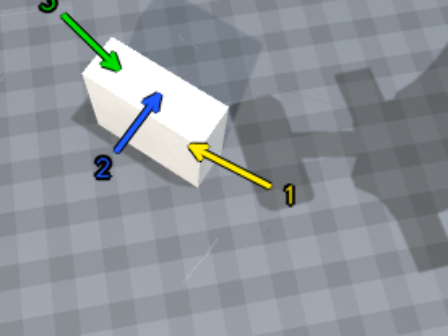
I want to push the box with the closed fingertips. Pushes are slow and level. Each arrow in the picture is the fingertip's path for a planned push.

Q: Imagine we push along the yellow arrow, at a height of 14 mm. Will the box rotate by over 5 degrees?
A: No.
